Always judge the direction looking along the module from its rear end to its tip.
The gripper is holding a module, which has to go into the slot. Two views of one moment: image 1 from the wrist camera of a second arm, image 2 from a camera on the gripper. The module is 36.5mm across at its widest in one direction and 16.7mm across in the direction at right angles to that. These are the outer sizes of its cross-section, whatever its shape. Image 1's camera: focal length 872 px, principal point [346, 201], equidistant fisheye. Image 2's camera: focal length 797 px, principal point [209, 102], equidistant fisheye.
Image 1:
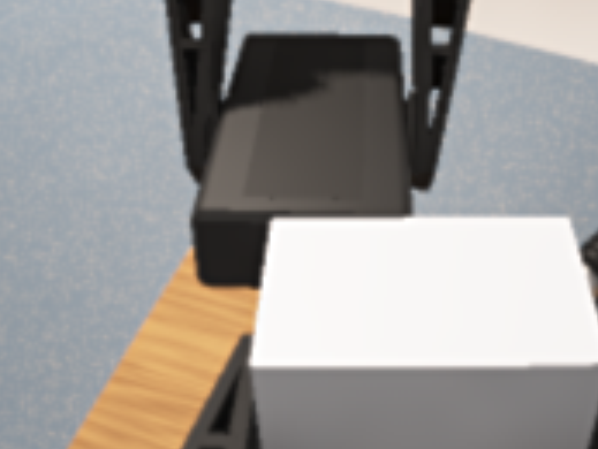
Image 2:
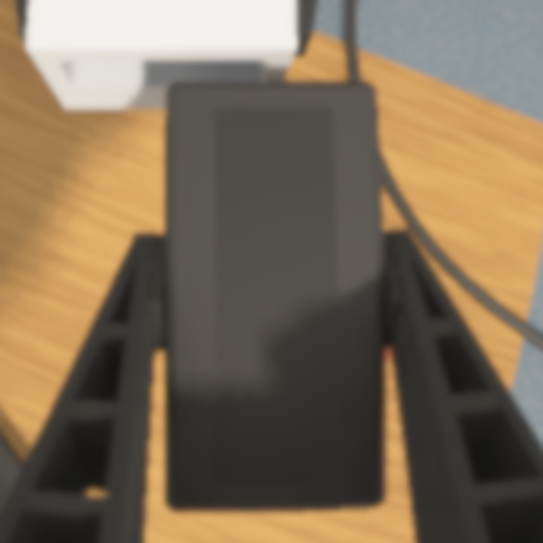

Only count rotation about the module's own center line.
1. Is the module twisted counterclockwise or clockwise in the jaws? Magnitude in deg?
0°

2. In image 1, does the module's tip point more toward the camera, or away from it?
toward
